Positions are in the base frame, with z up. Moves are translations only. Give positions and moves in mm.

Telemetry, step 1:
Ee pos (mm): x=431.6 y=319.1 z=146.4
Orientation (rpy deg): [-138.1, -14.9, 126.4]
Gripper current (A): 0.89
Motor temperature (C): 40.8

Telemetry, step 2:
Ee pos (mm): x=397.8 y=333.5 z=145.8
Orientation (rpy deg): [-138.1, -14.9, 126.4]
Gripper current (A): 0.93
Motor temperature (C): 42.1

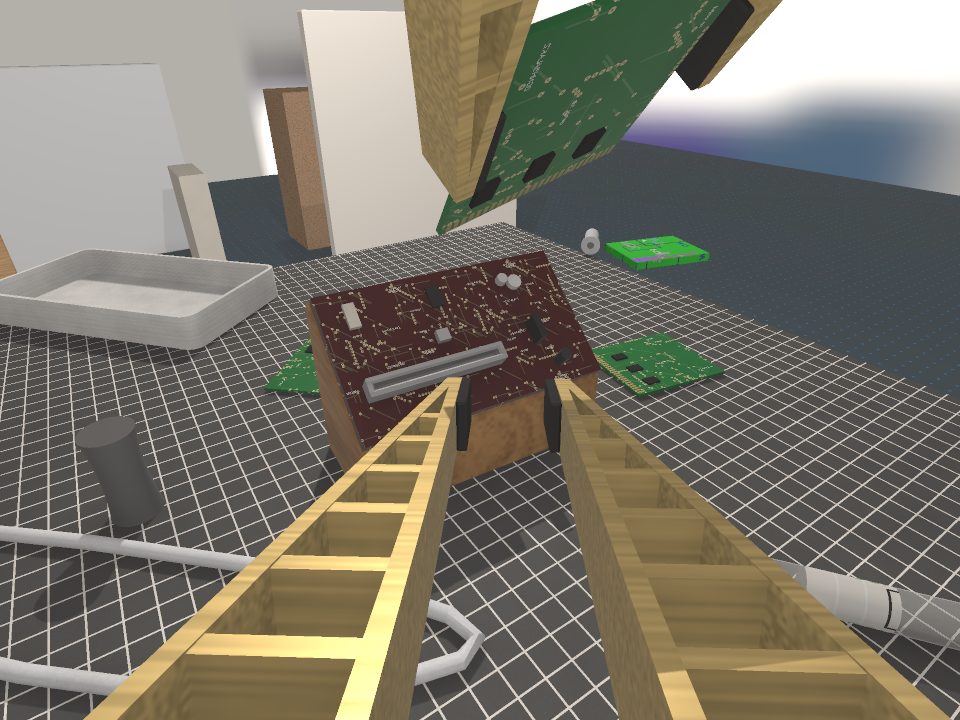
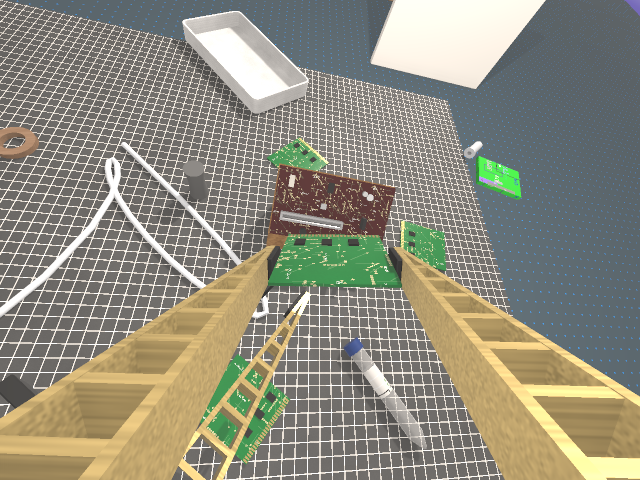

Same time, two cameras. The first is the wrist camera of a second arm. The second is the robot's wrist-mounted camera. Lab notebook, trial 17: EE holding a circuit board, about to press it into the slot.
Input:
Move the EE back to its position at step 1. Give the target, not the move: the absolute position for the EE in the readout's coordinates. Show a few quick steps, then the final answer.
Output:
Now at x=397.8 y=333.5 z=145.8
Move by x=33.8 y=-14.4 z=0.6
x: 397.8 + 33.8 = 431.6
y: 333.5 - 14.4 = 319.1
z: 145.8 + 0.6 = 146.4
Answer: x=431.6 y=319.1 z=146.4
